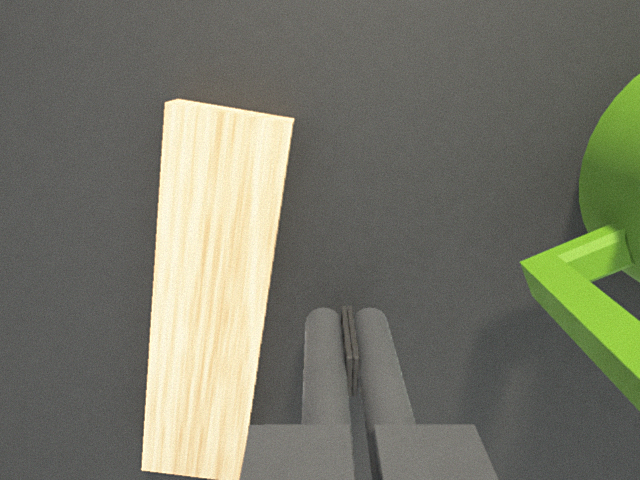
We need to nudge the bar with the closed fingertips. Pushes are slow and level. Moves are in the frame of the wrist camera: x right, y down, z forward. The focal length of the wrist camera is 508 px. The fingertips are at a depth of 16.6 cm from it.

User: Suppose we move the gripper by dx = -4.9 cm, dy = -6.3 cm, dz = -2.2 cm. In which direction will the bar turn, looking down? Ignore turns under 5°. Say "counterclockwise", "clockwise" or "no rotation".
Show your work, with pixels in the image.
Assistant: The push goes from [346, 322] to [177, 112].
In the image, it goes mostly up.
The center of mass is at [211, 308].
The push's line passes right of the center of mass.
Pushing up, right of the center of mass, turns it counterclockwise.
Answer: counterclockwise

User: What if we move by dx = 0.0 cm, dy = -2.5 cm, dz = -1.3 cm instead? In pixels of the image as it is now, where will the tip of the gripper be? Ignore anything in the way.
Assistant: [349, 247]
